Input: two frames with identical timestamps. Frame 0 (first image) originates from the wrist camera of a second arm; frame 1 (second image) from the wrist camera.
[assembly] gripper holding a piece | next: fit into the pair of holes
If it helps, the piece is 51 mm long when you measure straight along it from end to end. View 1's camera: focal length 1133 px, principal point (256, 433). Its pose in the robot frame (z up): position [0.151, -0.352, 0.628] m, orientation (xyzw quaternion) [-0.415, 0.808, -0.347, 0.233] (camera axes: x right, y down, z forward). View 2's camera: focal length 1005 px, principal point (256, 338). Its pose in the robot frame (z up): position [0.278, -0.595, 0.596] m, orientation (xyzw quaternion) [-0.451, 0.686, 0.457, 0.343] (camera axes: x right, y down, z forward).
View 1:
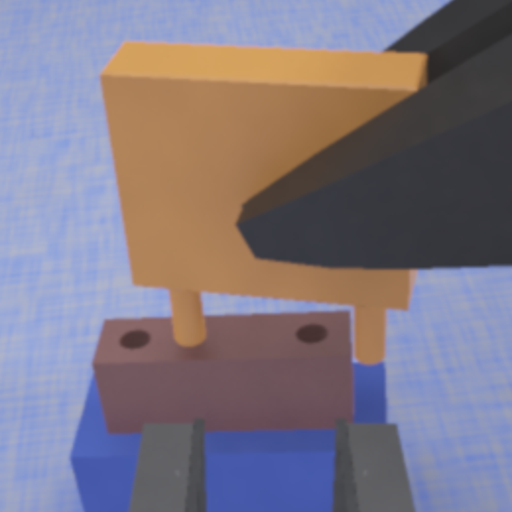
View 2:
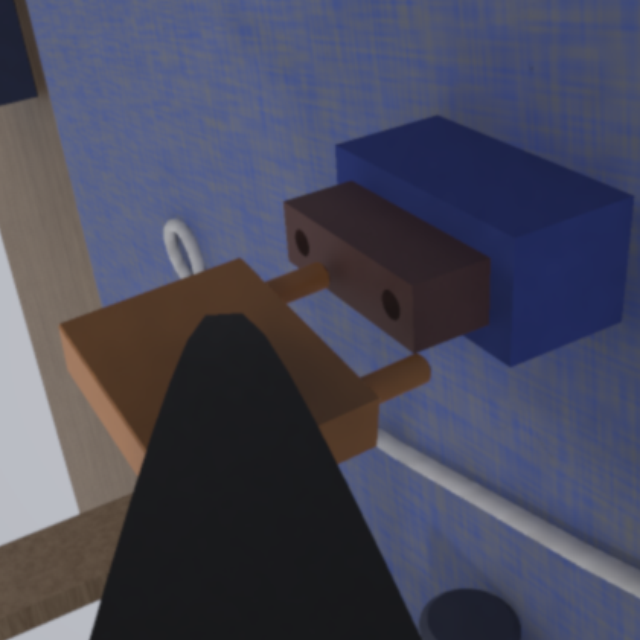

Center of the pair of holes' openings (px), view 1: (222, 336)
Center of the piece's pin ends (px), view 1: (278, 348)
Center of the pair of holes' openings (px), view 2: (343, 272)
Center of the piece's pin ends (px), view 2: (370, 317)
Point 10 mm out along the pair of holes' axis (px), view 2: (296, 288)
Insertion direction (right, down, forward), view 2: [0.88, -0.32, 0.35]
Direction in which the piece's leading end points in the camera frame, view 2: [0.87, -0.35, 0.36]
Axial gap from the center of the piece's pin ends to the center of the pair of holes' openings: 0.8 mm
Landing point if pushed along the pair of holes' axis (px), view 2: (374, 316)
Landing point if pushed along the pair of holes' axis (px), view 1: (278, 351)
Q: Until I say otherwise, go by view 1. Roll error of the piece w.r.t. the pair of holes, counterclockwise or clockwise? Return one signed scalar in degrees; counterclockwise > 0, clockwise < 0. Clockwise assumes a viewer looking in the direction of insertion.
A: -10
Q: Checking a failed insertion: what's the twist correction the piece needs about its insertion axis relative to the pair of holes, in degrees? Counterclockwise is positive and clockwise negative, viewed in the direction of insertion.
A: 10°
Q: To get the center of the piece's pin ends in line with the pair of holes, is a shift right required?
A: No
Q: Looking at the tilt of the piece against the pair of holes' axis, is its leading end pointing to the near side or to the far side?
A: Far side
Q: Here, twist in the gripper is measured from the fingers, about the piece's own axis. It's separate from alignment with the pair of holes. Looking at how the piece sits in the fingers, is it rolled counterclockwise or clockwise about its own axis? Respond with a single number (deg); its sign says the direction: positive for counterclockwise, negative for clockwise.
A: 0
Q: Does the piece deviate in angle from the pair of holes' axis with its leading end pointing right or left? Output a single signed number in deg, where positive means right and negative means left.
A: -2
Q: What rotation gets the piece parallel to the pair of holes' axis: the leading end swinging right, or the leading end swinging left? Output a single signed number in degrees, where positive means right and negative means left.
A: 2
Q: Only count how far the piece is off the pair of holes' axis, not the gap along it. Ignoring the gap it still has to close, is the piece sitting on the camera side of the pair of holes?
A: Yes
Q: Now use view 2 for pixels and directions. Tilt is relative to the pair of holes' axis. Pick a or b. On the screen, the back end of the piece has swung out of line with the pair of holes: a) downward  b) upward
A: a
